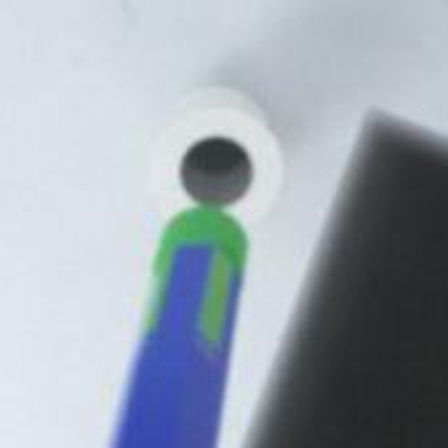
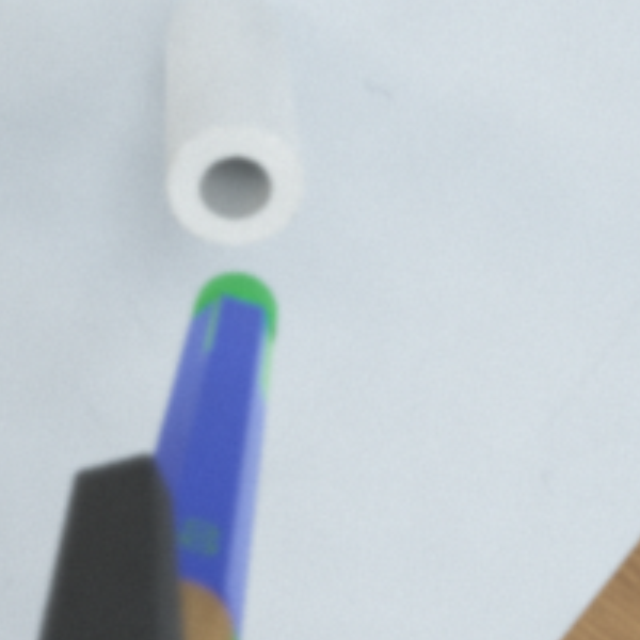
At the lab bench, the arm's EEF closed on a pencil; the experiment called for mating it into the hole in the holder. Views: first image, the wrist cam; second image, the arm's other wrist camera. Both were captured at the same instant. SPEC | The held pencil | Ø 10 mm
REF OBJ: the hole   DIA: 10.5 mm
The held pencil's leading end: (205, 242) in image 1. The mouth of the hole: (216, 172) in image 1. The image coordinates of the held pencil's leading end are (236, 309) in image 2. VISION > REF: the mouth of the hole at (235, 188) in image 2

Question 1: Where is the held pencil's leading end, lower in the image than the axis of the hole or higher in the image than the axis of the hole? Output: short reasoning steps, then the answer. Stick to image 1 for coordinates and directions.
Leading end at (205, 242), hole at (216, 172)
Gap along the axis ≈ 35.6 mm
Pushed straight in, it lands at (206, 199)
Its miss has a component of 26.8 px toward the bottom of the picture
Scale that way ≈ 7.02 px/mm
Offset = 26.8 / 7.02 = 3.8 mm
Answer: lower
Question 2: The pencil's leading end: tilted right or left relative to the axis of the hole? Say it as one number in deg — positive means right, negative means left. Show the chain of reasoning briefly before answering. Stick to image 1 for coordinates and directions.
Leading end at (205, 242)
30 mm back along its center line: (174, 383)
If it were straight, that would be at (203, 298)
The difference has a component of 29.9 px left
At about 11.0 px/mm, that's 29.9 / 11.0 = 2.7 mm
Its rear end leans asin(2.7 / 30) = 5° that way, so its leading end points right
Answer: 5
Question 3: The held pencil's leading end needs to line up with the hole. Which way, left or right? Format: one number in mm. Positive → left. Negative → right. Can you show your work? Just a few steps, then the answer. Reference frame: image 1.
Leading end at (205, 242), hole at (216, 172)
Gap along the axis ≈ 35.6 mm
Pushed straight in, it lands at (206, 199)
Its miss has a component of 10.1 px left
Scale that way ≈ 7.21 px/mm
Offset = 10.1 / 7.21 = 1.4 mm
Answer: -1.4
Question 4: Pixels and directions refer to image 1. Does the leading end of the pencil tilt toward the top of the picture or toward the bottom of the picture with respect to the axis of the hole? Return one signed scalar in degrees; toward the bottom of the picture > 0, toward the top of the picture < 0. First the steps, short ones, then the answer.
Leading end at (205, 242)
30 mm back along its center line: (174, 383)
If it were straight, that would be at (203, 298)
The difference has a component of 88.2 px toward the bottom of the picture
At about 10.6 px/mm, that's 88.2 / 10.6 = 8.3 mm
Its rear end leans asin(8.3 / 30) = 16° that way, so its leading end points toward the top of the picture
Answer: -16
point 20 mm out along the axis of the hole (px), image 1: (217, 190)
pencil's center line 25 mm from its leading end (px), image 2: (222, 384)
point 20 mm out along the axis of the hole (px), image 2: (241, 265)
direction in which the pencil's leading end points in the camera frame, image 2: [0.09, -0.45, 0.89]
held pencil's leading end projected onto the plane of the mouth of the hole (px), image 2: (227, 164)
